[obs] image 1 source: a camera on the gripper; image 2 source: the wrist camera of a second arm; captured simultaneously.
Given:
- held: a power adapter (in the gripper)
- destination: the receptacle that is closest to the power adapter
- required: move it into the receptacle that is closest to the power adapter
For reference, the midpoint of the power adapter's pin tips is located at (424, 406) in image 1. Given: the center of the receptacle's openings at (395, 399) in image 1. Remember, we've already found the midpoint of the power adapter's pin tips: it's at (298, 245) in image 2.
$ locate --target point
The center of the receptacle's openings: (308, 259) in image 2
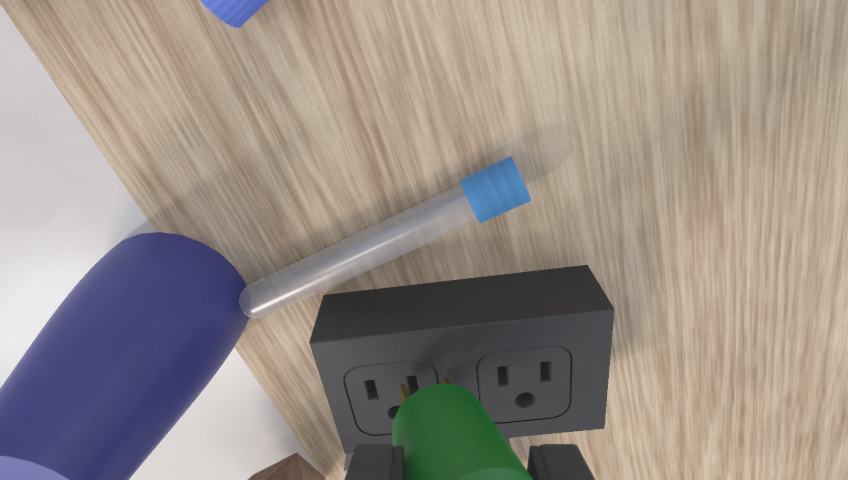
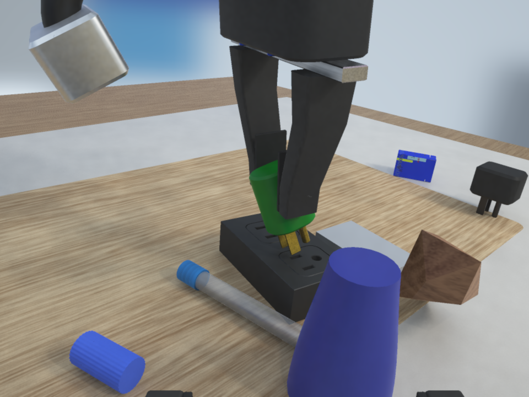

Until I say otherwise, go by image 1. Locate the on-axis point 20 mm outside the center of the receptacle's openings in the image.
(391, 457)

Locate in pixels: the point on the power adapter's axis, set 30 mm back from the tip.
(454, 471)

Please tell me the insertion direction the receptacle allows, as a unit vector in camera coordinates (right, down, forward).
[-0.01, -0.48, 0.88]

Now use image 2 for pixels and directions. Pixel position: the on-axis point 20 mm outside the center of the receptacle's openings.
(313, 230)

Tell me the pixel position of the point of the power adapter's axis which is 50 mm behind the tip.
(274, 170)

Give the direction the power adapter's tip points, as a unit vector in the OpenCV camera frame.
[0.30, 0.89, 0.34]

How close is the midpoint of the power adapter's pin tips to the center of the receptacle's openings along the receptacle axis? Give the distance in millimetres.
5.2 mm

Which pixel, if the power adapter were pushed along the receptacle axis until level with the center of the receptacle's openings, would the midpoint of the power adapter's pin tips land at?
(297, 253)

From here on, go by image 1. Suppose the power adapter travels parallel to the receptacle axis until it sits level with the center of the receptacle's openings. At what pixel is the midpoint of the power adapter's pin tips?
(424, 393)

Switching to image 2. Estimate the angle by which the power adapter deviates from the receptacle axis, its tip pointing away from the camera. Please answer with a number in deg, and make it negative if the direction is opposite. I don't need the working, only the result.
0

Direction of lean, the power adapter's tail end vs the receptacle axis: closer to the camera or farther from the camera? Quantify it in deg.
0 degrees

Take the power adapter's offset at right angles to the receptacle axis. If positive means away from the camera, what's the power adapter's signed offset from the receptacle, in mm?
+5.9 mm

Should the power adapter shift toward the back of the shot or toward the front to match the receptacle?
Toward the front

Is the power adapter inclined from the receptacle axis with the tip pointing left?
no

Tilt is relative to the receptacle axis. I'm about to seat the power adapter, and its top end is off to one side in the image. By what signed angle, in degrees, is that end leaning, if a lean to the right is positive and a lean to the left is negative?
-23°

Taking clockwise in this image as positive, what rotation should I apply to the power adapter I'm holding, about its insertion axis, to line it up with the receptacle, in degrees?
-7°

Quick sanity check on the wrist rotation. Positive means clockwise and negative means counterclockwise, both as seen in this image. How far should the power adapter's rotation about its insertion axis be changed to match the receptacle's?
-7°
